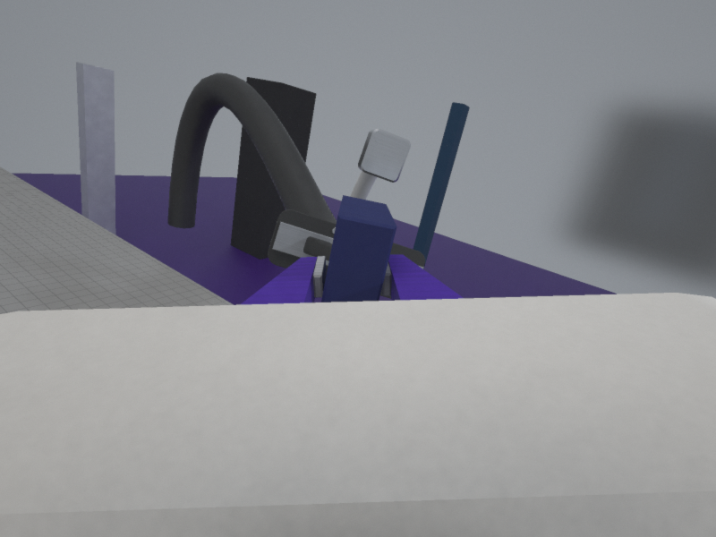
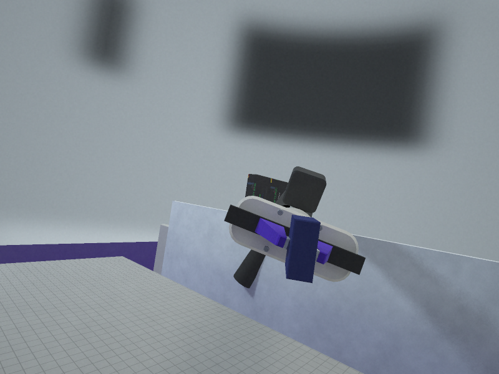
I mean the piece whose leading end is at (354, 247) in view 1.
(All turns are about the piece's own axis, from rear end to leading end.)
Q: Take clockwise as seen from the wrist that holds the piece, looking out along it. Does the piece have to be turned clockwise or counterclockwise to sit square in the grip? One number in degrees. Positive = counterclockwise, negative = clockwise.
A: 13
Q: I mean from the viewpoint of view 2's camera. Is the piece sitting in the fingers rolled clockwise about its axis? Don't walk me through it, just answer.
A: no
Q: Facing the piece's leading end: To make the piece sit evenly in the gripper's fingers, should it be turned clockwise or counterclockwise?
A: clockwise
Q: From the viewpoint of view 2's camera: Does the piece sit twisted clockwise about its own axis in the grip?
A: no
